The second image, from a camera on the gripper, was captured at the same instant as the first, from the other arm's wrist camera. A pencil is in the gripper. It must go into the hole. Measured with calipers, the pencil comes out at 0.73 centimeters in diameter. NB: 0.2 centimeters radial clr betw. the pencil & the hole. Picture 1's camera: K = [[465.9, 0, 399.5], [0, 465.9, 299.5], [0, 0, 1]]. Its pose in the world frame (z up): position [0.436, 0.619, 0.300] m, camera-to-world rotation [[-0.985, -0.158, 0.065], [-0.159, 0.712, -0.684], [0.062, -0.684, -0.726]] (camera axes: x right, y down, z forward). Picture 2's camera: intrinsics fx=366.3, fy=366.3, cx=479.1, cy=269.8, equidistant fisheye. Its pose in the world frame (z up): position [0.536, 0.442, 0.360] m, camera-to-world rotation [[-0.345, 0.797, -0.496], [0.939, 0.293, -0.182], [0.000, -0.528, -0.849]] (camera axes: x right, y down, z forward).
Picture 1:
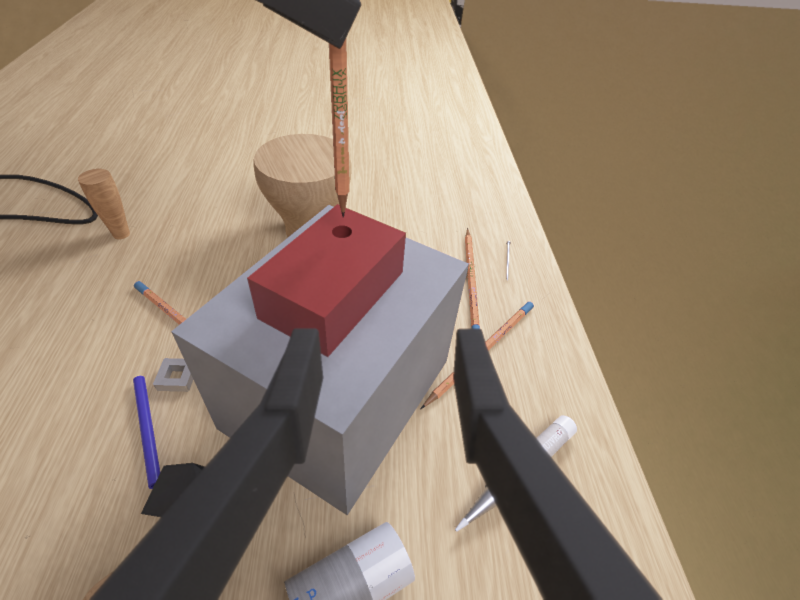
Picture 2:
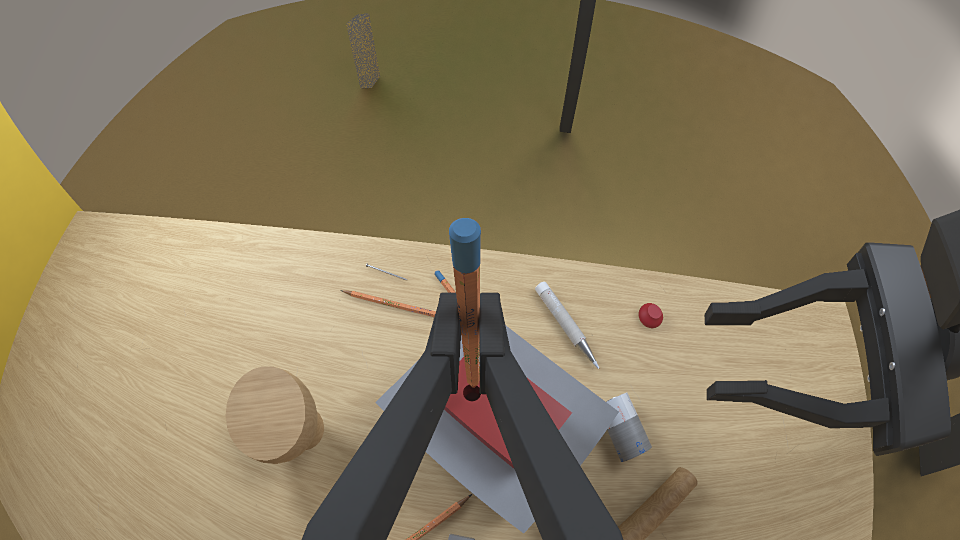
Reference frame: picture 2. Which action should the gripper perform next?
It's lined up and straight, so slide it straight in.

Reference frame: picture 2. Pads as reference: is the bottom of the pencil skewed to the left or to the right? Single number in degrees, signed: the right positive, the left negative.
0.0
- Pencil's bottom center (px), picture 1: (343, 217)
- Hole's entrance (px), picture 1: (342, 231)
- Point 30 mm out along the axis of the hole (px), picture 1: (340, 185)
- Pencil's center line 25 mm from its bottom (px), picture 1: (341, 176)
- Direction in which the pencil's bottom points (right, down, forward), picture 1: [-0.06, 0.68, 0.73]
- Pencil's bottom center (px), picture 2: (473, 387)
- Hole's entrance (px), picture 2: (472, 392)
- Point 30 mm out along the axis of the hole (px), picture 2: (470, 380)
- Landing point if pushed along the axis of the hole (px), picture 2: (474, 391)
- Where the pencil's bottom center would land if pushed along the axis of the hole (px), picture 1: (343, 233)
